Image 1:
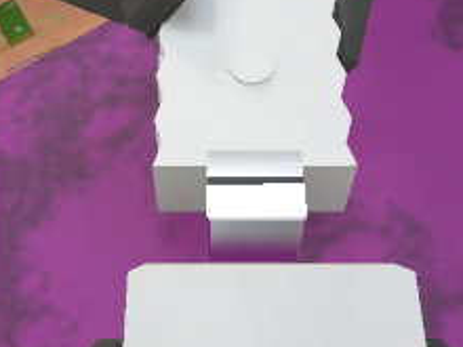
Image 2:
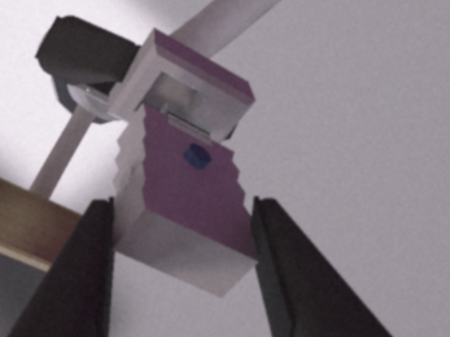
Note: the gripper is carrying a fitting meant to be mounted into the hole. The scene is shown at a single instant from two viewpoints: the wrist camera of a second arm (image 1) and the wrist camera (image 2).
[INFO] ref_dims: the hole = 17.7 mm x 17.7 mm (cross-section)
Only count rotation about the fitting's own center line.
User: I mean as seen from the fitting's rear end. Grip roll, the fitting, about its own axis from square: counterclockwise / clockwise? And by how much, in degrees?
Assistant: Clockwise, 32°

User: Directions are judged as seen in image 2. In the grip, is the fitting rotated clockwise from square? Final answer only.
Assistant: Yes

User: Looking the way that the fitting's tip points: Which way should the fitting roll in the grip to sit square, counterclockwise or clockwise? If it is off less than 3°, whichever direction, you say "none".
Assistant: Counterclockwise

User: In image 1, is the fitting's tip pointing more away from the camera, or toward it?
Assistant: Toward

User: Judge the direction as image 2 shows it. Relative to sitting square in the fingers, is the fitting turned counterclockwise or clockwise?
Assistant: Clockwise
